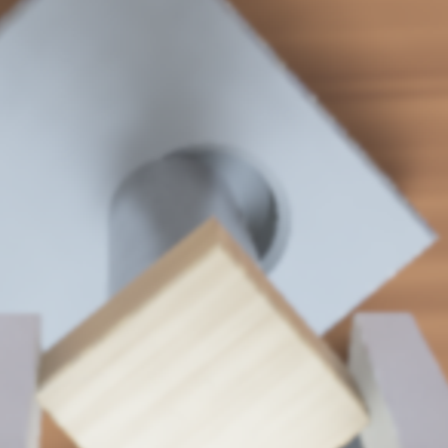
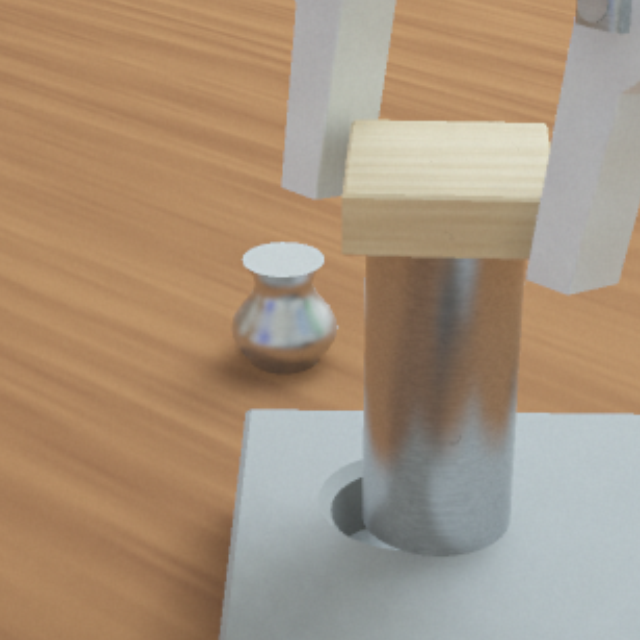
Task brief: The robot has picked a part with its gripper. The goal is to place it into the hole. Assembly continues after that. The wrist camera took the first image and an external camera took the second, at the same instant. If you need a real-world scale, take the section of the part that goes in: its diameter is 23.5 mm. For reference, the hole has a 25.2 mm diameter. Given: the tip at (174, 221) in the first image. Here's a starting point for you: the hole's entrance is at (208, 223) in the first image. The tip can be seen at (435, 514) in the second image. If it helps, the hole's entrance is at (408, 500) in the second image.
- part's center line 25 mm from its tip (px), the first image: (183, 281)
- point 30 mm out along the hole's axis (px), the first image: (227, 298)
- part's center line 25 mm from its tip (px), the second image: (441, 375)
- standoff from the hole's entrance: 0 mm
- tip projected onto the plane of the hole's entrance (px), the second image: (435, 515)
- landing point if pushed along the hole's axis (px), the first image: (174, 220)
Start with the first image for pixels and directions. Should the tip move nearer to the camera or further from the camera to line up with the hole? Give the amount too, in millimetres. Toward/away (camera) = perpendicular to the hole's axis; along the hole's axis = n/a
2 mm further
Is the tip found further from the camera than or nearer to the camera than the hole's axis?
nearer
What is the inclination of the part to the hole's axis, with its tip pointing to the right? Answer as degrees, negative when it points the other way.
0
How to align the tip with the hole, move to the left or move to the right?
right
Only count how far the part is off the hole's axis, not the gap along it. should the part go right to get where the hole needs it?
yes
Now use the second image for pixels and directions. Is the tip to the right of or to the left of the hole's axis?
right
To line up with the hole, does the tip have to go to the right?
no
